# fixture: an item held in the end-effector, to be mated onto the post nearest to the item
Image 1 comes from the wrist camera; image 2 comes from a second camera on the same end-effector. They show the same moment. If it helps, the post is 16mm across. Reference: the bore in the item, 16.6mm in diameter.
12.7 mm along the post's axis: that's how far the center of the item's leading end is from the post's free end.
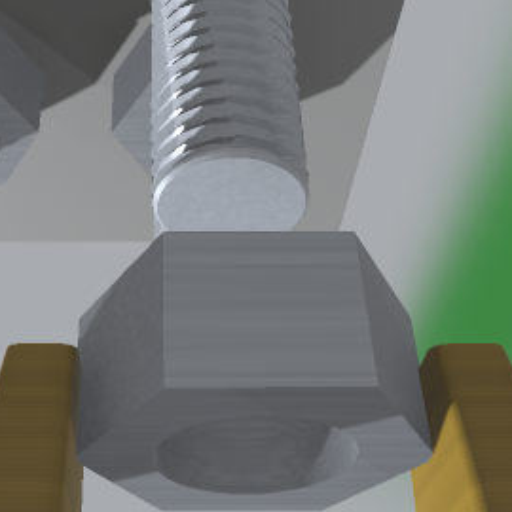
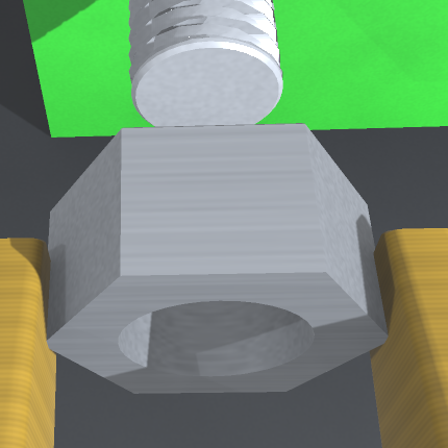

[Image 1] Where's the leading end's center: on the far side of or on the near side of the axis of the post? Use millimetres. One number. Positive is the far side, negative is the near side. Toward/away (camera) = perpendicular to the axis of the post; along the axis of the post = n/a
-0.5
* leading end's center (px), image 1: (244, 315)
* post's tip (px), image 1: (231, 207)
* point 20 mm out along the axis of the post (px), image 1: (241, 391)
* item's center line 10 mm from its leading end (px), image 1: (251, 417)
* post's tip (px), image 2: (206, 96)
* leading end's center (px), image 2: (207, 205)
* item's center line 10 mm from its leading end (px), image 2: (213, 303)
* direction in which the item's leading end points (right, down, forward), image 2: [0.00, -0.84, 0.55]
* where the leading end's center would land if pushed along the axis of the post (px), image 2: (200, 99)
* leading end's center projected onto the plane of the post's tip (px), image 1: (237, 203)
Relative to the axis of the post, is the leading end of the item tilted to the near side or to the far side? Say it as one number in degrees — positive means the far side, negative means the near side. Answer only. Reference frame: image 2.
0
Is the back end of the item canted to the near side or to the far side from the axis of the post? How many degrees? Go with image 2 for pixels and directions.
0 deg
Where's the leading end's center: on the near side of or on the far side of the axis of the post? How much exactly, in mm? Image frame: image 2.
0.5 mm to the far side
